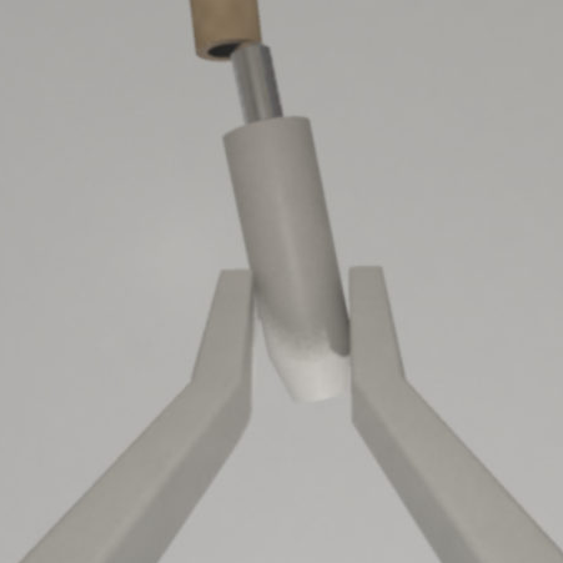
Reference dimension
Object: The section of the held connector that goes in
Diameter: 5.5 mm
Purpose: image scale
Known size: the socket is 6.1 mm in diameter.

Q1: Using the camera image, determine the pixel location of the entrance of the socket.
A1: (229, 50)
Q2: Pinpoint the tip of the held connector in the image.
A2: (249, 46)
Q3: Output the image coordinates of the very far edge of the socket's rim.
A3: (230, 57)
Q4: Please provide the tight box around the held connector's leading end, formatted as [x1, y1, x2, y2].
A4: [235, 41, 263, 52]
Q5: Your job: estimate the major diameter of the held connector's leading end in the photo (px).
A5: 29
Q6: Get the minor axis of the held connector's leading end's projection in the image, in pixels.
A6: 10
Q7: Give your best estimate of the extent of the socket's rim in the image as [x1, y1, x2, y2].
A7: [207, 42, 251, 57]
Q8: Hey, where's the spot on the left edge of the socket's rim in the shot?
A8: (207, 52)
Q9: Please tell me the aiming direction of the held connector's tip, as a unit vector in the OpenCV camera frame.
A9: [-0.20, -0.97, -0.11]
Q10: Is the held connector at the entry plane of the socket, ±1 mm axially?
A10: Yes
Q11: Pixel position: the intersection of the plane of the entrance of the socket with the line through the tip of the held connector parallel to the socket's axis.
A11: (248, 40)
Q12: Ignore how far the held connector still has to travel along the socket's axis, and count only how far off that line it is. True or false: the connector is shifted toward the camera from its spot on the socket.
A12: True
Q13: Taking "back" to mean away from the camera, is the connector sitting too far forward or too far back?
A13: too far forward
